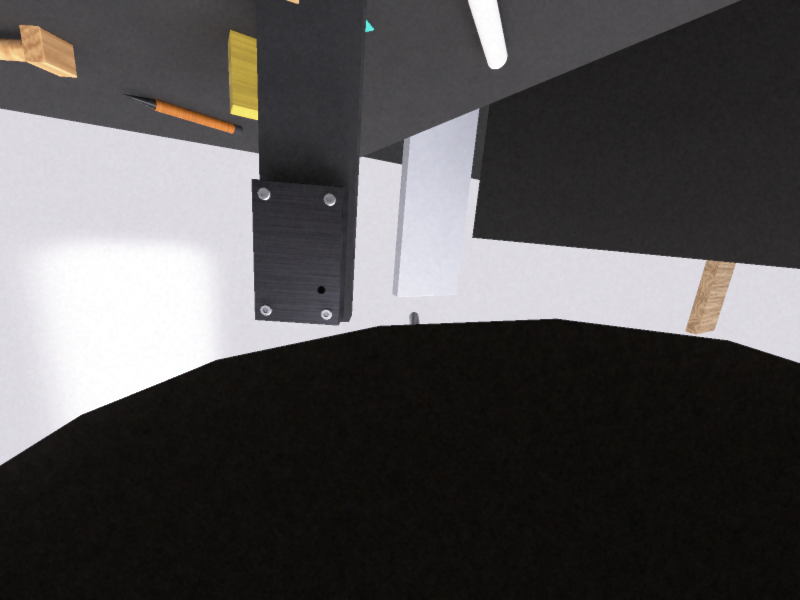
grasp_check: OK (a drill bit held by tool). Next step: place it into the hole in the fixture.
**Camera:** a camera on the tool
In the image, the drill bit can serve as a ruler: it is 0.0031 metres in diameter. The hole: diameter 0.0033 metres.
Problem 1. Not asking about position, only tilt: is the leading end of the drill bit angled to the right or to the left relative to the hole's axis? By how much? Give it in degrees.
right, 3 deg
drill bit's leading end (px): [413, 316]
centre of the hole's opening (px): [321, 289]
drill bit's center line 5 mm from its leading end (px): [414, 321]
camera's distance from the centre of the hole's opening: 14.3 cm
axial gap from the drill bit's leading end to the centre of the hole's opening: 42.0 mm
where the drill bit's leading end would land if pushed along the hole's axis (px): [406, 290]
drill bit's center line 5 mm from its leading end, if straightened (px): [415, 320]
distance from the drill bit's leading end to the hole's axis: 38.3 mm
